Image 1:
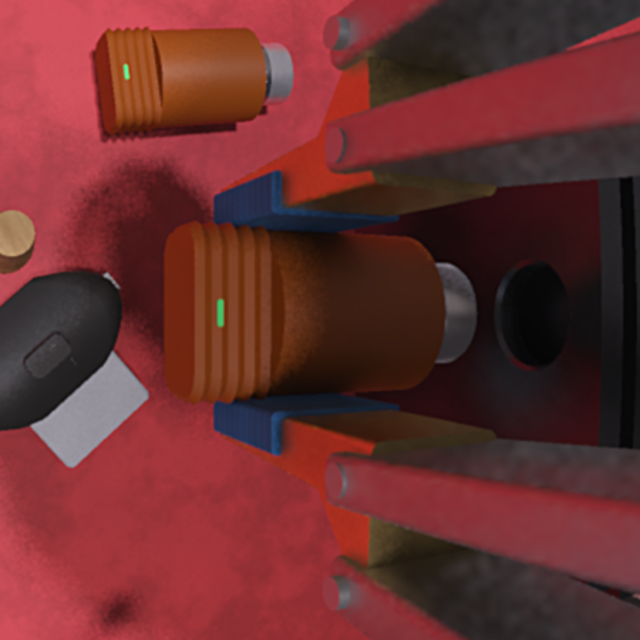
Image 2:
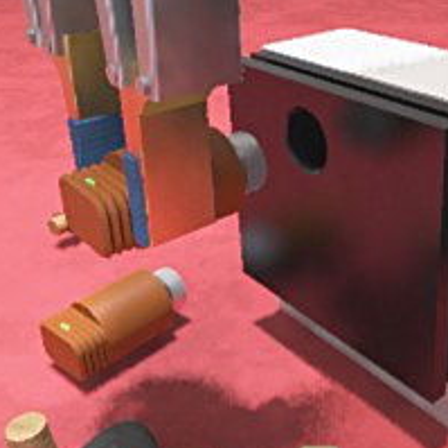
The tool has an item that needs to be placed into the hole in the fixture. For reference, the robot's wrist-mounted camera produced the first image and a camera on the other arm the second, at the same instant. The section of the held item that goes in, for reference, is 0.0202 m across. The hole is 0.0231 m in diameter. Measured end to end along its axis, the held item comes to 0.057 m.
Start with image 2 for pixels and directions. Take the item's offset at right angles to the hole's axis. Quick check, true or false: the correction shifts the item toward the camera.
True

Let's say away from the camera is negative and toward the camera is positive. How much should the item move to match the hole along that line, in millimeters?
+1 mm
